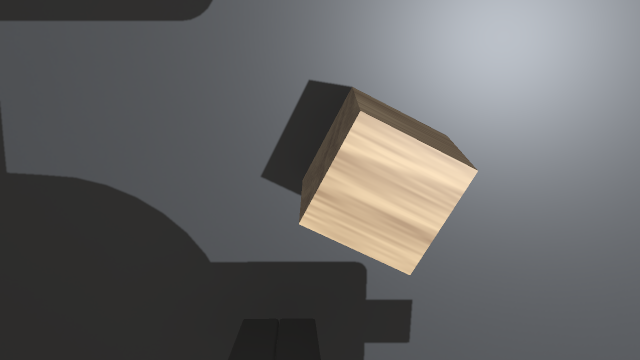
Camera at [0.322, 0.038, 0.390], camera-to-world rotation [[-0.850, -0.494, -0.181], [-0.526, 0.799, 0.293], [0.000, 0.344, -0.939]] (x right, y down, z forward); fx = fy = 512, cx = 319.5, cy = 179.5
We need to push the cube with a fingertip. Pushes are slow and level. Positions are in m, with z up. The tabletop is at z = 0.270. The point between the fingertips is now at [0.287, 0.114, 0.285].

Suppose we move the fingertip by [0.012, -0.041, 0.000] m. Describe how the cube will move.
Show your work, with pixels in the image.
The push goes from [280, 350] to [327, 198].
In the image, it goes mostly up.
The center of mass is at [379, 175].
The push's line passes left of the center of mass.
Pushing up, left of the center of mass, turns it clockwise.
Answer: It slides, and turns clockwise by about 15° (seen from above).

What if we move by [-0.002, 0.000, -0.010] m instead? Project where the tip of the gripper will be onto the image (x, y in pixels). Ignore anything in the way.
[289, 329]

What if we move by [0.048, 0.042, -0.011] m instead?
[55, 356]
